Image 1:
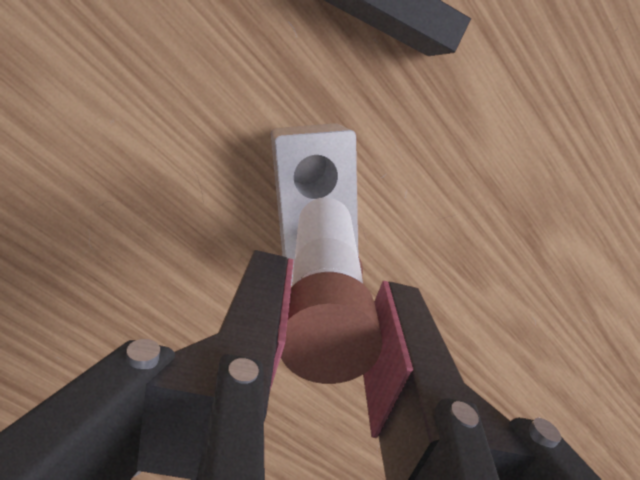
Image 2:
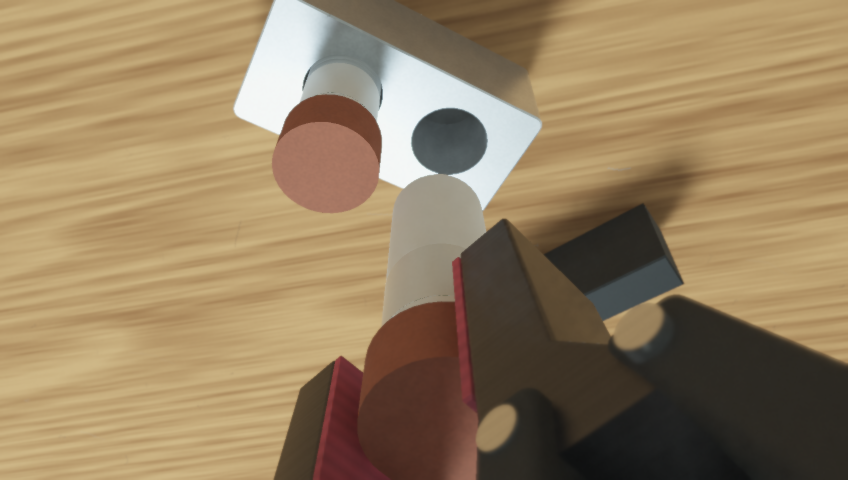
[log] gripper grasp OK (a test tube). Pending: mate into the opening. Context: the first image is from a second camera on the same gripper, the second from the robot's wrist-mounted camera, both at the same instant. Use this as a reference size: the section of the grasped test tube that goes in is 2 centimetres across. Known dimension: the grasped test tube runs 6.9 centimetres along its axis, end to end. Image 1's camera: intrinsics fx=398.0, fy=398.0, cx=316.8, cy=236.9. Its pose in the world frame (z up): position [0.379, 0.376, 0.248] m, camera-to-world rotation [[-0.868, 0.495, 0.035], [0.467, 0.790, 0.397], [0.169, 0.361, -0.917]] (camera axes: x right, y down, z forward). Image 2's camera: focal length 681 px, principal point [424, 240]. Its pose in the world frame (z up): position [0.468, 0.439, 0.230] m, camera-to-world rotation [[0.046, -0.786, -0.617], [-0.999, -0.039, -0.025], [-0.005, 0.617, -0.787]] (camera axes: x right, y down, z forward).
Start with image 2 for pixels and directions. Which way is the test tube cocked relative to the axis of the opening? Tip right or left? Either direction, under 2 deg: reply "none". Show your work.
Tip at [437, 213]
50 mm back along its center line: [443, 346]
If it were straight, that would be at [440, 390]
The difference has a component of 4.2 px right
At about 6.17 px/mm, that's 4.2 / 6.17 = 0.7 mm
Its rear end leans asin(0.7 / 50) = 1° that way, so its tip points left
Final answer: none
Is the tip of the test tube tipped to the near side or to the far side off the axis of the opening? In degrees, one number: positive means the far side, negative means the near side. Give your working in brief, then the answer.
If it were straight, the test tube would be seen about 36° from end-on
It's seen about 25° from end-on
Its rear end leans 36 - 25 = 11° to the near side, so its tip points to the far side
Final answer: 11
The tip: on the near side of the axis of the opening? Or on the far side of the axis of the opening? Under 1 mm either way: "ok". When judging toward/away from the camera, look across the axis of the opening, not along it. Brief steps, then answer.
Image 2: tip at [437, 213], opening at [449, 142]
Image 1: tip at [324, 221], opening at [316, 177]
Let g be the gap along the axis, d the offset away from image 2's camera, and s the offset to the right in image 2
s ≈ -3.5 mm
In image 2 it looks 15.7 mm out along the axis: 0.5 g + 0.87 d + 0.02 s = 15.7
In image 1 it looks -7.3 mm across the axis (right is positive): 1.0 d + 0.04 s = -7.3
Solving: g = 44.0 mm, d = -7.2 mm
Final answer: near side
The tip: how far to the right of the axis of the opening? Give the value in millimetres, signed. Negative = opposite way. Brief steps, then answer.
Tip at [437, 213], opening at [449, 142]
Gap along the axis ≈ 43.8 mm
Pushed straight in, it lands at [435, 120]
Its miss has a component of 12.8 px left
Scale that way ≈ 3.61 px/mm
Offset = 12.8 / 3.61 = 3.5 mm
Final answer: -3.5
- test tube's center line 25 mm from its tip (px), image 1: [326, 252]
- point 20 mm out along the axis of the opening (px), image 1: [323, 187]
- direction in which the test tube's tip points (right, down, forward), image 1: [0.00, -0.45, 0.89]
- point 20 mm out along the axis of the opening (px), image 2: [451, 181]
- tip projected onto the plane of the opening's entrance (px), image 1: [307, 191]
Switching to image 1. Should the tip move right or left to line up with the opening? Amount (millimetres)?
right, 4.0 mm
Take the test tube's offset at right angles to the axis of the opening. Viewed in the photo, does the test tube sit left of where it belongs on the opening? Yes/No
Yes
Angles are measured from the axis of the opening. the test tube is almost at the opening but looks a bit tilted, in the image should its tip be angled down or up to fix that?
its tip should be angled down.
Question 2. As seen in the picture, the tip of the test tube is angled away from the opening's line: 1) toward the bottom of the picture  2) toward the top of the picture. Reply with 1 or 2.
2
